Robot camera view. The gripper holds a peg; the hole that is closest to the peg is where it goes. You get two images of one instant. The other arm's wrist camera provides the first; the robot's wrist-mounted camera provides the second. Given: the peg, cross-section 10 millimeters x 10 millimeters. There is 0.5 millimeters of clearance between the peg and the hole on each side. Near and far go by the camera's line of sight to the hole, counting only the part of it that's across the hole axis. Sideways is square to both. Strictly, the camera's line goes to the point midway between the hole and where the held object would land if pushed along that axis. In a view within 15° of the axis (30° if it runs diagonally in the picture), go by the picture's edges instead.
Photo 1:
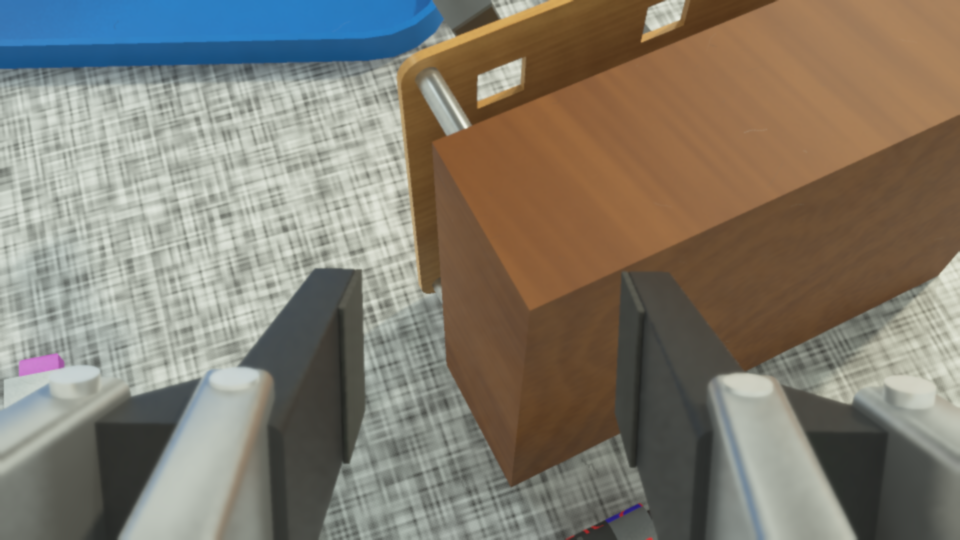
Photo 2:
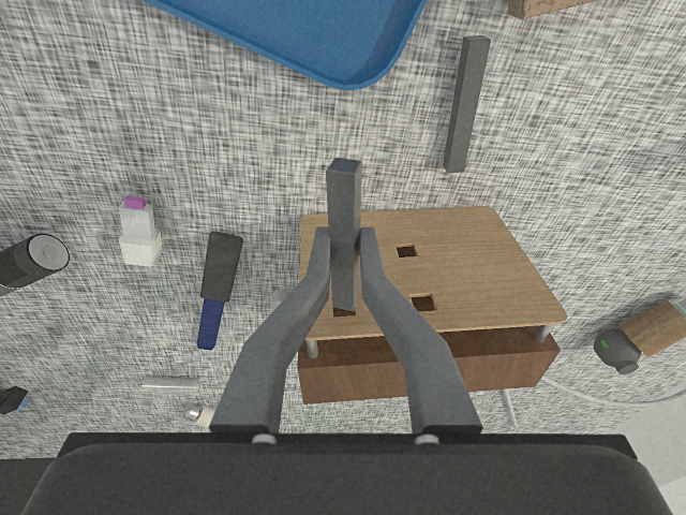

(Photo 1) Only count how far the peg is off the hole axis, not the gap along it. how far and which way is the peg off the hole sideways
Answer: 2.2 mm right
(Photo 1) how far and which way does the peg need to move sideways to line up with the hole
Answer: 2.2 mm left
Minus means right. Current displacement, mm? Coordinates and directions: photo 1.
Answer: -2.2 mm
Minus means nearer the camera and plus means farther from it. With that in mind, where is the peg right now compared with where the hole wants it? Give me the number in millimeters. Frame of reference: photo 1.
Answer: -4.0 mm
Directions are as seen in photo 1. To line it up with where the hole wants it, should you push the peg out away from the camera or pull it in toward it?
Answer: Push out
